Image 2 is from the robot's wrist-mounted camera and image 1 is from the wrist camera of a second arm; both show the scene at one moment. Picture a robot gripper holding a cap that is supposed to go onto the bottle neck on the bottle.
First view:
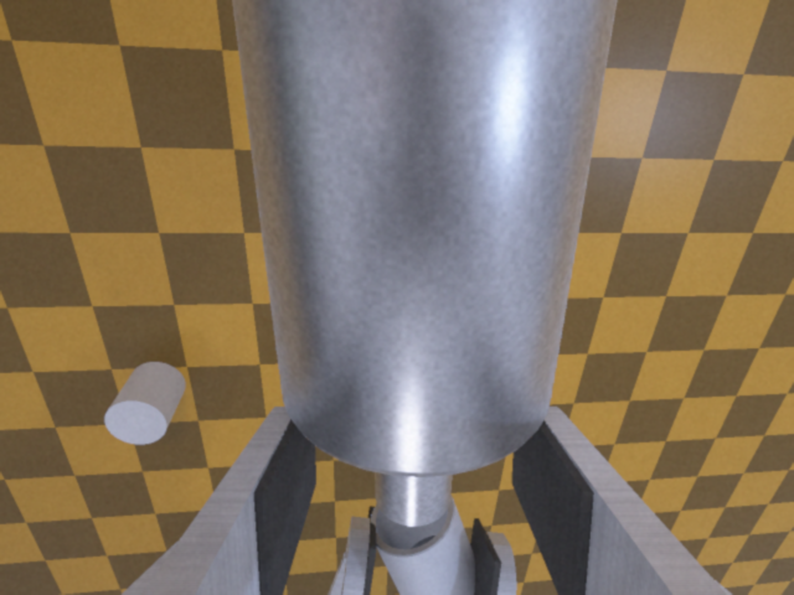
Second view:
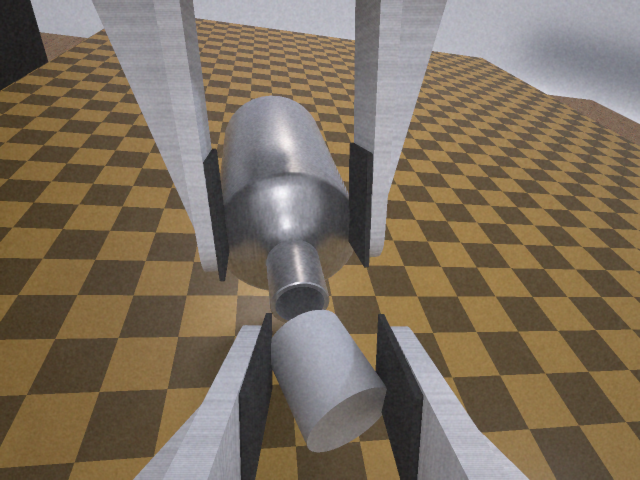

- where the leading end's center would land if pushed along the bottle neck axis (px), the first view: (411, 484)
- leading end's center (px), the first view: (411, 513)
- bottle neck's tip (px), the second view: (300, 304)
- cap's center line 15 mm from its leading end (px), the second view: (330, 385)
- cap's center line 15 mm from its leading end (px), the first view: (428, 553)
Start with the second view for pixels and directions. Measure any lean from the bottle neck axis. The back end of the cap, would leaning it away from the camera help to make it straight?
No
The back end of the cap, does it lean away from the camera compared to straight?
Yes
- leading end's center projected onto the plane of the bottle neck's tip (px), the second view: (299, 312)
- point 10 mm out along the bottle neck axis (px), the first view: (412, 525)
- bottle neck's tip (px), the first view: (412, 494)
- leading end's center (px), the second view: (304, 339)
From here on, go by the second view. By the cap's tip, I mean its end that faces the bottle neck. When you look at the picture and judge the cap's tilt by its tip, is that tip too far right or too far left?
The tip is too far left.
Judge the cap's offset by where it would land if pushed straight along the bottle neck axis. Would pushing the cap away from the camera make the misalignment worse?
Yes
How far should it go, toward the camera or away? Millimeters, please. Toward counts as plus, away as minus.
+3 mm
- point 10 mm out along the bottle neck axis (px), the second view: (304, 332)
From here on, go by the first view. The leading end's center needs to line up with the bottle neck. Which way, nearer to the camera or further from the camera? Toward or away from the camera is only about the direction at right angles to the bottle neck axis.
nearer
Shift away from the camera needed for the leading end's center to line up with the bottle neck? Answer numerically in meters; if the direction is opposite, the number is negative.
-0.003
